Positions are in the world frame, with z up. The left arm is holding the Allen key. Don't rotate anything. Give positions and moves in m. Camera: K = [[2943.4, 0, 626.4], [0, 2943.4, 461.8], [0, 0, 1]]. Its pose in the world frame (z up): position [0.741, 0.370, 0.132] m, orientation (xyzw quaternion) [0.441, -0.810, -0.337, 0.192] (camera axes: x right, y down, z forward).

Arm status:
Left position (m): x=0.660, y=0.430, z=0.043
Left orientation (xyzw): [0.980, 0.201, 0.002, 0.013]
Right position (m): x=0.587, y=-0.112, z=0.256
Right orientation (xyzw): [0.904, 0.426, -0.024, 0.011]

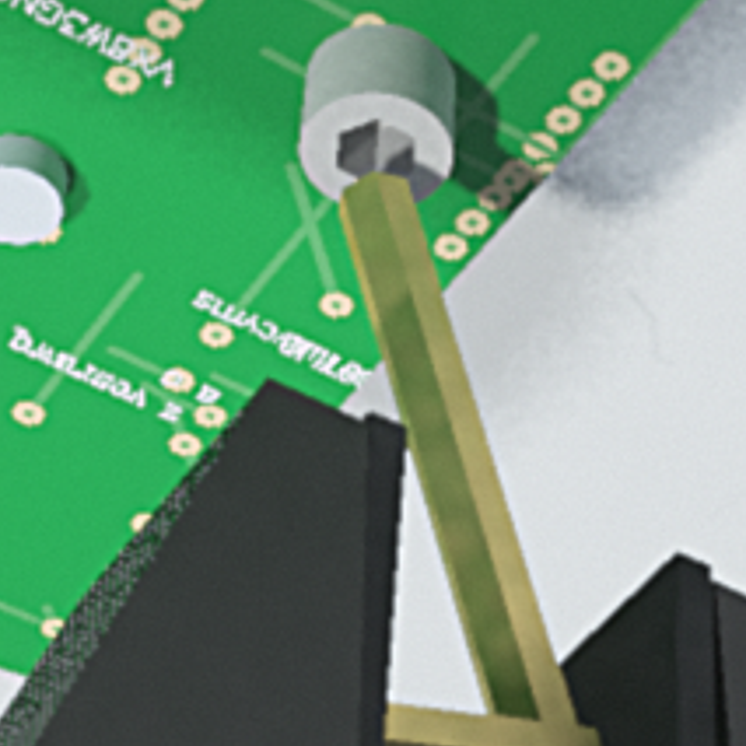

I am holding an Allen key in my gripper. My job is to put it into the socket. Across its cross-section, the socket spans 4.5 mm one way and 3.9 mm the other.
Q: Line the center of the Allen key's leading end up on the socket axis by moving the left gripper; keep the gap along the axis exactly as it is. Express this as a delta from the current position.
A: x=0.001, y=0.000, z=0.000
